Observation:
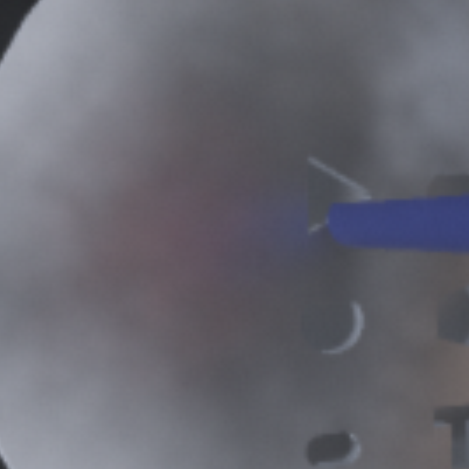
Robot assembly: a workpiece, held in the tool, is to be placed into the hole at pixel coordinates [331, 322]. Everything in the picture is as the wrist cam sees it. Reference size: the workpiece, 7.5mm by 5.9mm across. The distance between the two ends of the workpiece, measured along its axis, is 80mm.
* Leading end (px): (353, 219)
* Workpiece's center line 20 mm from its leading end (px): (401, 218)
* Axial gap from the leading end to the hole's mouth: 3.0 mm
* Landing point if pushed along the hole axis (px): (347, 220)
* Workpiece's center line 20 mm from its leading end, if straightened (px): (403, 217)
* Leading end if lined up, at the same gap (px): (338, 323)
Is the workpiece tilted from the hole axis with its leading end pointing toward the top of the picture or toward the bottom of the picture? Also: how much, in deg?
1° up
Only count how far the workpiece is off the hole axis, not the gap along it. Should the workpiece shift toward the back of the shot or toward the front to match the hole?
Toward the front
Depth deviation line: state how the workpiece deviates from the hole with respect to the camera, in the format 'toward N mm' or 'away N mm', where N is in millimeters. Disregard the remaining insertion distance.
away 0.8 mm
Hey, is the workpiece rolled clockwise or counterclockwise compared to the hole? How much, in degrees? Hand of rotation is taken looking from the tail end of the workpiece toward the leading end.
0°
